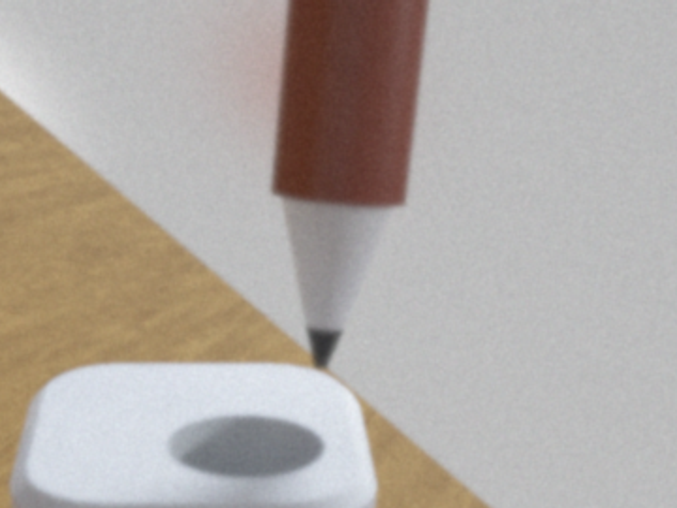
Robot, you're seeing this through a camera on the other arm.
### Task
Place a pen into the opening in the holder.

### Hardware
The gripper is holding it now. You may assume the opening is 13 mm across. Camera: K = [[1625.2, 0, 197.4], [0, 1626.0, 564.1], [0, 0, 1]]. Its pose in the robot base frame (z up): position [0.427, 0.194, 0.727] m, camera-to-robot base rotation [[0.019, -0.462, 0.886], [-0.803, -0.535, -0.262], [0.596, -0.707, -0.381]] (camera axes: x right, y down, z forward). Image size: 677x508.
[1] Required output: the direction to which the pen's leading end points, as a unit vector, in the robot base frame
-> [-0.15, -0.53, -0.84]

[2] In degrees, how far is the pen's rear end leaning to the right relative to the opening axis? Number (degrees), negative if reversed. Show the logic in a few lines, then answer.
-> Leading end at [320, 367]
20 mm back along its center line: [346, 114]
If it were straight, that would be at [329, 119]
The difference has a component of 17.7 px to the right
At about 13.04 px/mm, that's 17.7 / 13.04 = 1.4 mm
Its rear end leans asin(1.4 / 20) = 4° that way, so its leading end points to the left
=> 4

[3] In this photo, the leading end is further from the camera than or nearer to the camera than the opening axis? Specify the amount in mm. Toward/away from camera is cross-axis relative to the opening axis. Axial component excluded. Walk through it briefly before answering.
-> Leading end at [320, 367], opening at [245, 445]
Gap along the axis ≈ 5.6 mm
Pushed straight in, it lands at [318, 430]
Its miss has a component of 16.4 px further from the camera
Scale that way ≈ 4.76 px/mm
Offset = 16.4 / 4.76 = 3.4 mm
=> 3.4 mm further

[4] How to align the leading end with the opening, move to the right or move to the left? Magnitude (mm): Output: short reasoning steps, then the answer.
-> Leading end at [320, 367], opening at [245, 445]
Gap along the axis ≈ 5.6 mm
Pushed straight in, it lands at [318, 430]
Its miss has a component of 72.3 px to the right
Scale that way ≈ 12.13 px/mm
Offset = 72.3 / 12.13 = 6.0 mm
=> 6.0 mm left

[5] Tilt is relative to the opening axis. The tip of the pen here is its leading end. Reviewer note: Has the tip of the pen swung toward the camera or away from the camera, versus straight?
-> The tip has swung 9° toward the camera.

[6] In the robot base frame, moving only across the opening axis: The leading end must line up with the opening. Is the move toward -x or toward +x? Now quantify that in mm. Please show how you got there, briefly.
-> Move to the right ≈ -6.0 mm, along [-0.04, -0.80, 0.60]
Move further from the camera ≈ -3.4 mm, along [1.00, -0.03, 0.02]
x: -6.0 × -0.04 + -3.4 × 1.0 = -3.2 mm
=> 3.2 mm -x

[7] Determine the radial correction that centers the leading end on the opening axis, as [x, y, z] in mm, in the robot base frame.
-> [-3.2, 4.9, -3.6]

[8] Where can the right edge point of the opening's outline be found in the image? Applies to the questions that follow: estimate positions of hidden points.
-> [325, 446]

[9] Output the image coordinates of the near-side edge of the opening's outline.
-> [243, 478]

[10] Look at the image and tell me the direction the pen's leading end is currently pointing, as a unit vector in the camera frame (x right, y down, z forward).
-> [-0.08, 0.94, 0.33]

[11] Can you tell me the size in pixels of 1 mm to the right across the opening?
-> 12.2

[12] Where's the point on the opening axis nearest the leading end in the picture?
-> [246, 381]
